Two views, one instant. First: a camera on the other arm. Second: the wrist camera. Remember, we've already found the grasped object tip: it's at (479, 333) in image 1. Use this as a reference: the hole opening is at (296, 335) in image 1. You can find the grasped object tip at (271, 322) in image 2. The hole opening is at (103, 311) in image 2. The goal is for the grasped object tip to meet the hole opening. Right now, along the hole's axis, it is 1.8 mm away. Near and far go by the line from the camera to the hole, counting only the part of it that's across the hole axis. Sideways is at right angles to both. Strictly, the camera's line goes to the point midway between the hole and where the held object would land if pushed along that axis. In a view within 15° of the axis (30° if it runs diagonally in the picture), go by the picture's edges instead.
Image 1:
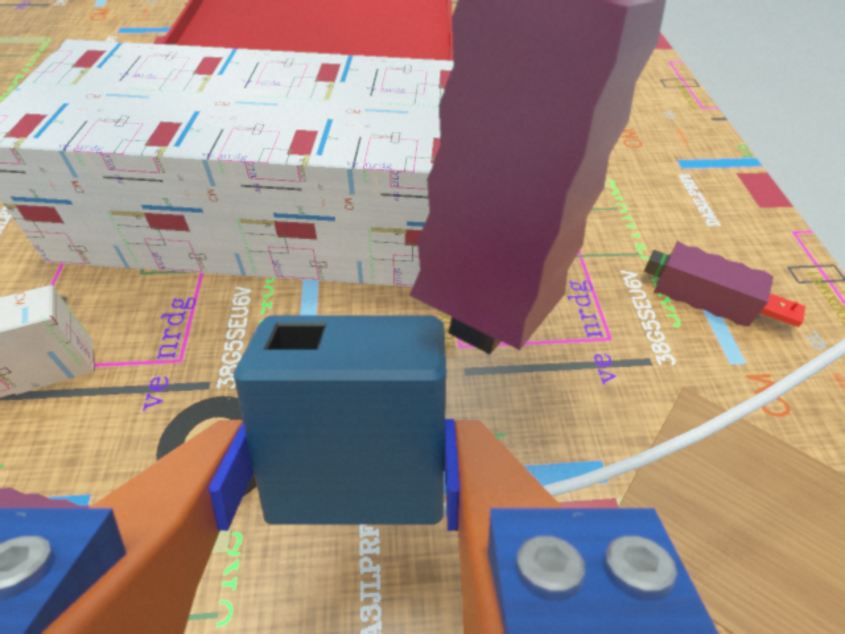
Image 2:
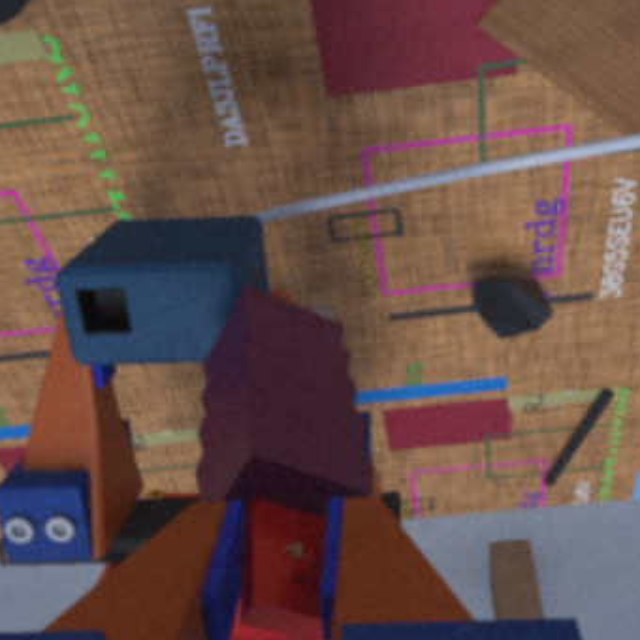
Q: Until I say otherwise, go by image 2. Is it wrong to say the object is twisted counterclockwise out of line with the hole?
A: Yes
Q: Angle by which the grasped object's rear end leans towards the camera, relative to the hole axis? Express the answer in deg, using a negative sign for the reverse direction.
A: -2.4
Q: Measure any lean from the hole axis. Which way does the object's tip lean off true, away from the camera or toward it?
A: Toward
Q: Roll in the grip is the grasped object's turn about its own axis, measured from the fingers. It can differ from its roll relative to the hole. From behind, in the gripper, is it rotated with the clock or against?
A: with
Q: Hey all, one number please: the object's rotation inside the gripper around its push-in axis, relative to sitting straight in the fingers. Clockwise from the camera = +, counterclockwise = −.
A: 32.2°
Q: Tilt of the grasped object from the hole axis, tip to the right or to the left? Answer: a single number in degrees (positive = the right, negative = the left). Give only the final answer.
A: -11.8
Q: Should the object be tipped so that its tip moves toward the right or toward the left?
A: Its tip should move toward the right.
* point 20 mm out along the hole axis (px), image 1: (280, 216)
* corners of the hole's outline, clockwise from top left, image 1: (278, 323), (324, 323), (316, 348), (266, 348)
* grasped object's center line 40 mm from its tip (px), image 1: (552, 59)
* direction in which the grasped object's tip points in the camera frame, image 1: [-0.14, 0.77, 0.62]
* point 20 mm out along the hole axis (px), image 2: (61, 360)
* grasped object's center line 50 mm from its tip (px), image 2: (285, 534)
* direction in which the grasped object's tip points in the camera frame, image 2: [-0.15, -0.56, 0.82]
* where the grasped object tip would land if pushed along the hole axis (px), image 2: (272, 318)
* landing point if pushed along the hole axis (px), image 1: (479, 342)
